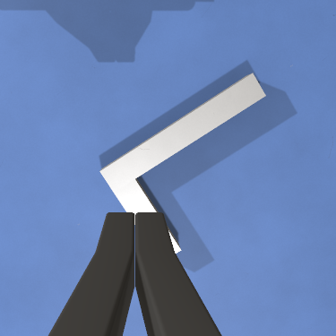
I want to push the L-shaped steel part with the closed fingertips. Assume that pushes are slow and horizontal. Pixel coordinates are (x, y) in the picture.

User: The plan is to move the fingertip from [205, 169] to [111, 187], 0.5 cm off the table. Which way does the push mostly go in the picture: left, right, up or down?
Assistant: left

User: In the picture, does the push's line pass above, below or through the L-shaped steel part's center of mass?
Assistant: Below it

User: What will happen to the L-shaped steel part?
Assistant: It slides, and turns clockwise by about 20° (seen from above).
